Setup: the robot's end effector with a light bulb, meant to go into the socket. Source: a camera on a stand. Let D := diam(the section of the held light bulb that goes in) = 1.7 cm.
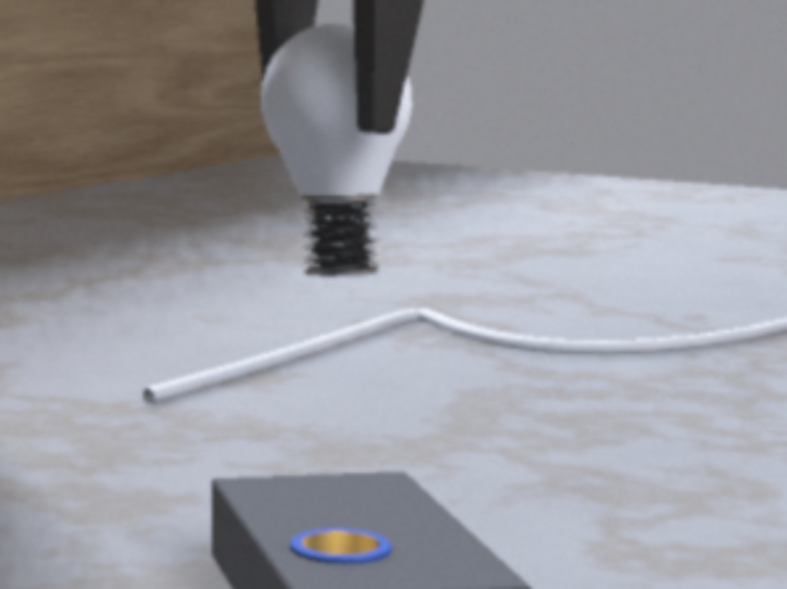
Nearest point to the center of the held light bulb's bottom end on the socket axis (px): [349, 275]
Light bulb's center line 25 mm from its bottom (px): [338, 156]
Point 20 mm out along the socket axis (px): [343, 456]
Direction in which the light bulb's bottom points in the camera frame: [0.03, 0.98, 0.20]
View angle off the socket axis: 73°
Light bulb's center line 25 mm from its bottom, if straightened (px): [345, 157]
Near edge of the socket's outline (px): [340, 554]
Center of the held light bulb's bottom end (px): [341, 274]
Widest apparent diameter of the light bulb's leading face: 71 px
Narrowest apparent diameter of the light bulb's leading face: 4 px
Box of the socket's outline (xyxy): [301, 531, 380, 554]
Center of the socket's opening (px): [341, 542]

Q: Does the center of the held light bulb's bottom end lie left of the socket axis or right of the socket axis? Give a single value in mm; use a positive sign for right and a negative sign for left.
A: -1.7

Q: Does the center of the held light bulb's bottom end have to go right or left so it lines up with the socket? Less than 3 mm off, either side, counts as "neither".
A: neither
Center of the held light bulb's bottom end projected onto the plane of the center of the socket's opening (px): [333, 540]
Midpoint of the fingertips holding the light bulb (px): [327, 125]
